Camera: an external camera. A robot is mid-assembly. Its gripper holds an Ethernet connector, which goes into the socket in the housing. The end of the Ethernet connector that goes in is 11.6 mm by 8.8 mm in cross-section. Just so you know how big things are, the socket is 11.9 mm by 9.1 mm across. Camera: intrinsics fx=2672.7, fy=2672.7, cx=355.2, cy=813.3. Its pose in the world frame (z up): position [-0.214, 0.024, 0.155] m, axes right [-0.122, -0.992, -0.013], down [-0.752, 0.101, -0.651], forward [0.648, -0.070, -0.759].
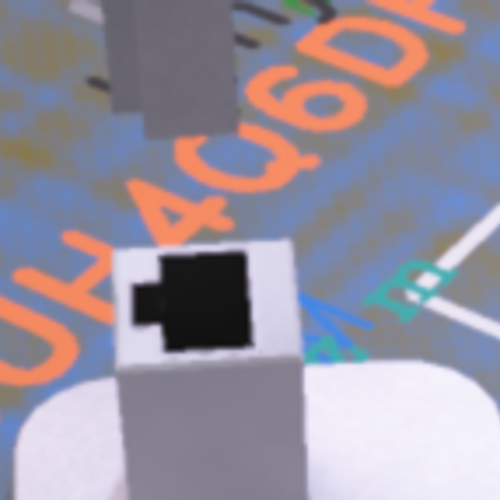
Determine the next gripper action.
It's lined up and straight, so push it straight in.
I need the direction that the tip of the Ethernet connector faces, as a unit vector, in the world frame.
[0.00, 0.00, -1.00]
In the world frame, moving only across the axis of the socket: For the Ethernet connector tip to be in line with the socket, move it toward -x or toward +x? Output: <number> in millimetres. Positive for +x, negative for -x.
0.1
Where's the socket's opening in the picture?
[205, 301]
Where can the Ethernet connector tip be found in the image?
[189, 91]
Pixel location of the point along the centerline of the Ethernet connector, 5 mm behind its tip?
[185, 29]
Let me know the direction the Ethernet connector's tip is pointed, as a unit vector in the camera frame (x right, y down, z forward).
[0.02, 0.65, 0.76]
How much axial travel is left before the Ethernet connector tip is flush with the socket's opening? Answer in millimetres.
18.7 mm
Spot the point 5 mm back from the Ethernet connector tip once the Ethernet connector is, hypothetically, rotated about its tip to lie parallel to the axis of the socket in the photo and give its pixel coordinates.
[185, 29]
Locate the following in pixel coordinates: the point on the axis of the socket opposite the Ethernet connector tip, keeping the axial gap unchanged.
[190, 90]
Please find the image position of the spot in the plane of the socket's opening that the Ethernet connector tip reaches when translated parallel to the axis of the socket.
[204, 302]
